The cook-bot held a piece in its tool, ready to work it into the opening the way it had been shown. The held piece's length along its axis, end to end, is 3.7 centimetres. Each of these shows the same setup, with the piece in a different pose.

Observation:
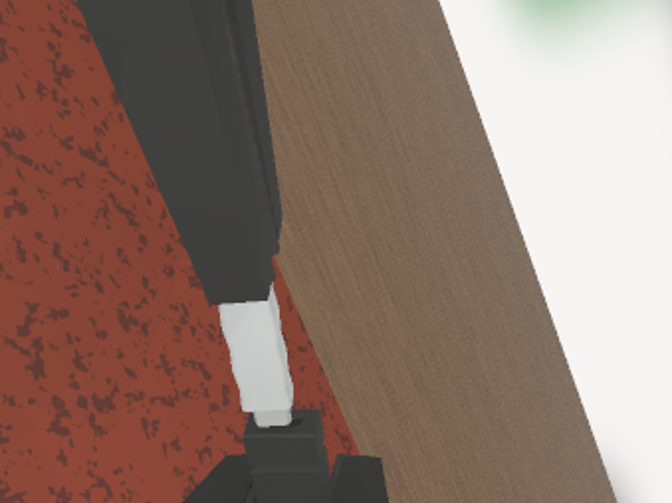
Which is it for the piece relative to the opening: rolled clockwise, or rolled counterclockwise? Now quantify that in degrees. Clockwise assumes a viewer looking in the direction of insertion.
Counterclockwise, 4°
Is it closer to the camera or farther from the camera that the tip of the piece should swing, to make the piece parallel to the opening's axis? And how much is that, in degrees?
Closer, 1°
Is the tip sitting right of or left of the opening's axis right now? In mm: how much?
Left, 1.2 mm
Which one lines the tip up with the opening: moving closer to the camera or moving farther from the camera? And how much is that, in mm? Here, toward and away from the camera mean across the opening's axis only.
Farther, 0.3 mm
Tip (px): (273,423)
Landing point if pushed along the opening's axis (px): (273,424)

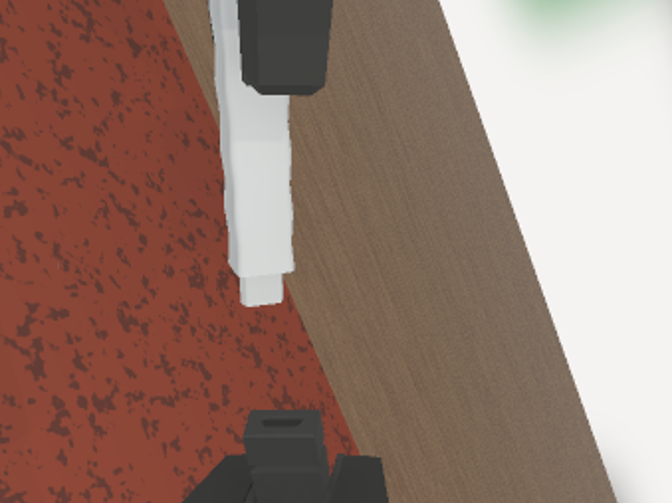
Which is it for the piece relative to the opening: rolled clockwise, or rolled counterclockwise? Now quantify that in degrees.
Counterclockwise, 27°
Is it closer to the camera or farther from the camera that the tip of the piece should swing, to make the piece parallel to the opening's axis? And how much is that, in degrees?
Farther, 6°
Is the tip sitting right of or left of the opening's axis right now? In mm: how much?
Right, 0.6 mm
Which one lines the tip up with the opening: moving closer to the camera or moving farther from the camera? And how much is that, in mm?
Farther, 4.5 mm
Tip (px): (263,303)
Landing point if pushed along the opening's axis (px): (289,440)

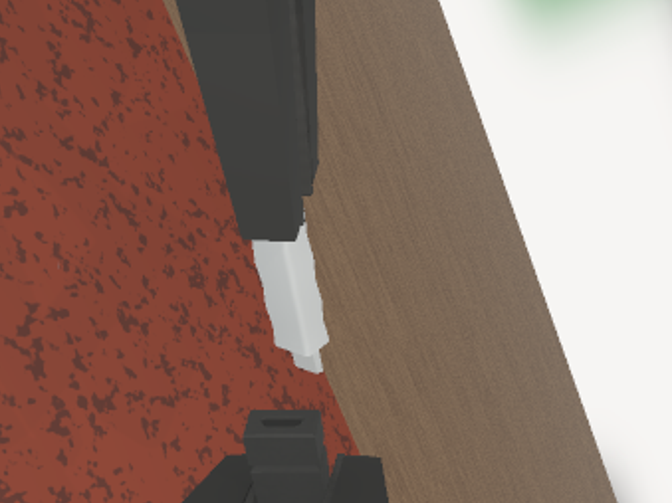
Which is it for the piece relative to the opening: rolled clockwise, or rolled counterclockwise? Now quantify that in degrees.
Clockwise, 32°
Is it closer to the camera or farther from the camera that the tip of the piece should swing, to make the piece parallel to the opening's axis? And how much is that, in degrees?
Farther, 1°
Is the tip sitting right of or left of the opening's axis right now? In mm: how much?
Right, 5.2 mm
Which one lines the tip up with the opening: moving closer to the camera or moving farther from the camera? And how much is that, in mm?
Closer, 8.1 mm
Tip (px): (307,368)
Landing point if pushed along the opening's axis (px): (310,383)
